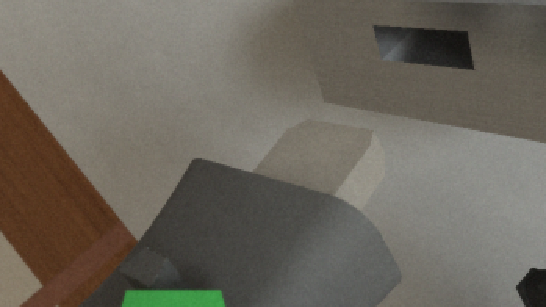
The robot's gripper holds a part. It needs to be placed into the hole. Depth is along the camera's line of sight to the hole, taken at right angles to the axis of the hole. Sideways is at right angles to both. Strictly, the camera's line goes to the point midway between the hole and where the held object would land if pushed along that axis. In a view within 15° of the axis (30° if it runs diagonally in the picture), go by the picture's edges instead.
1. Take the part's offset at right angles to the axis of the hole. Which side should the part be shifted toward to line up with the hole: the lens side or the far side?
the lens side
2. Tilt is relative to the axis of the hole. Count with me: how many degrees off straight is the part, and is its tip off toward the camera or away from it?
6.8 degrees, toward the camera.
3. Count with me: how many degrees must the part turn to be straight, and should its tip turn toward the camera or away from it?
6.8 degrees, away from the camera.
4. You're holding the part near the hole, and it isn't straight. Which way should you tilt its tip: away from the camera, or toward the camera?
away
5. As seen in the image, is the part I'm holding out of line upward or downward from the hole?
downward
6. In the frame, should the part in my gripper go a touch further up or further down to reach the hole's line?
up
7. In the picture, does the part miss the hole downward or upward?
It misses downward in the picture.
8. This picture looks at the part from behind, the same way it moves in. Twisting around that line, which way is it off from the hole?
Counterclockwise.
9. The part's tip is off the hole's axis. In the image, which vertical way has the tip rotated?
Up
